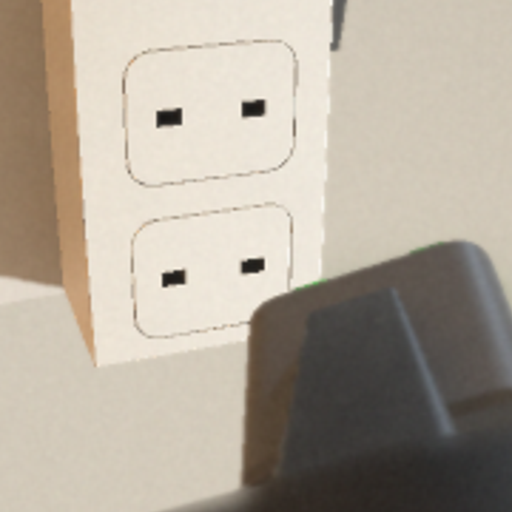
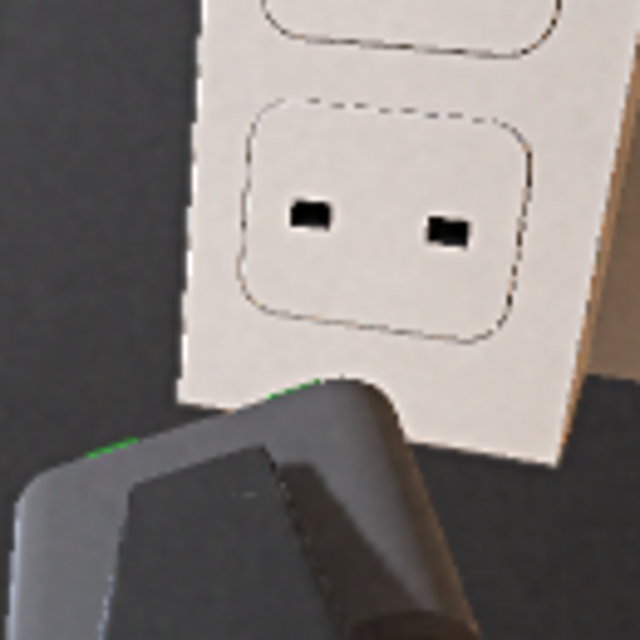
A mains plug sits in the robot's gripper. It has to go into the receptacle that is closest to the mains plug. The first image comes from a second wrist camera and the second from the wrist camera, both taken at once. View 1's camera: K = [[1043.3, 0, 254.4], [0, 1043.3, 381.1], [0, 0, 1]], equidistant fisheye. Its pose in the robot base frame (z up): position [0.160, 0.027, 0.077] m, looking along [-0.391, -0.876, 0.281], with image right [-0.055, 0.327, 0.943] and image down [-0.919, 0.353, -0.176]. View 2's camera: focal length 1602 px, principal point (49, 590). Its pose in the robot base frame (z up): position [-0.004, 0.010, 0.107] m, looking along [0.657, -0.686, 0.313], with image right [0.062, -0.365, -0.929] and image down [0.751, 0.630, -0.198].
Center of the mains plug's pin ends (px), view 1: (370, 273)
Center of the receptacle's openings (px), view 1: (212, 113)
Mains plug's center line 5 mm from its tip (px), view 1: (372, 285)
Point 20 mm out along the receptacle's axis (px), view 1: (237, 139)
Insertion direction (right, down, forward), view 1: [-0.33, -0.53, 0.78]
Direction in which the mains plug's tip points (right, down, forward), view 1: [0.02, -0.53, 0.85]
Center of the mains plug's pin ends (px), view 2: (205, 430)
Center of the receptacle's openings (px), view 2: (378, 223)
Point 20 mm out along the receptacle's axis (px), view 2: (351, 261)
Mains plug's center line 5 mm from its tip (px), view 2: (208, 450)
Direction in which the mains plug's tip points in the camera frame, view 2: [0.02, -0.53, 0.85]
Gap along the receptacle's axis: 88.6 mm
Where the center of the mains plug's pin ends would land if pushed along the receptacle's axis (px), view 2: (367, 215)
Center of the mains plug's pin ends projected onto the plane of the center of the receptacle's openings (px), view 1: (219, 116)

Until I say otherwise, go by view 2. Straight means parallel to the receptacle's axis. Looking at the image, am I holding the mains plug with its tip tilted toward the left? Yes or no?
Yes

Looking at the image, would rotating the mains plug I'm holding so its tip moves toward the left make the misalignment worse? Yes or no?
Yes

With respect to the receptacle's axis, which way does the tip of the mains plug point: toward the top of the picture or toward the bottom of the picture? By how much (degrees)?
Up, 2°

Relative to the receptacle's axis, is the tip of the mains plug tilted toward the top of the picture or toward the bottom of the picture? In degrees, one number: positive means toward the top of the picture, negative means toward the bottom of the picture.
2

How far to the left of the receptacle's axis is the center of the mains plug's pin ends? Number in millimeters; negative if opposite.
1.9

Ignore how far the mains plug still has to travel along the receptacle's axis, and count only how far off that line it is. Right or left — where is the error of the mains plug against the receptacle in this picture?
Left

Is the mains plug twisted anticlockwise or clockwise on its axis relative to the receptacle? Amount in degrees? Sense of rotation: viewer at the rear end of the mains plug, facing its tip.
Anticlockwise, 21°

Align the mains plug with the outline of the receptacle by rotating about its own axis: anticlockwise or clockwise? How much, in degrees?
Clockwise, 21°

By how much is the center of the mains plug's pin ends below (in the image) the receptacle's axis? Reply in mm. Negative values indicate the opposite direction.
-1.1

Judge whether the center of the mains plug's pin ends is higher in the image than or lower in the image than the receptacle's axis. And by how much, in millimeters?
Higher, 1.1 mm
